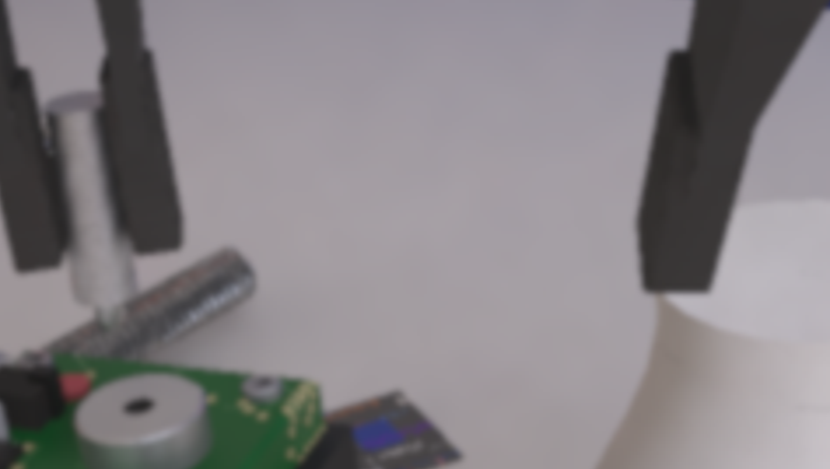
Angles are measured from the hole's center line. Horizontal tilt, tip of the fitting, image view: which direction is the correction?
Right
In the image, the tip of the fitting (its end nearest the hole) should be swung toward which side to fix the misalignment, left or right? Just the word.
right
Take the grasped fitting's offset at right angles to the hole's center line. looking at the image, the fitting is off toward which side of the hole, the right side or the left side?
the left side
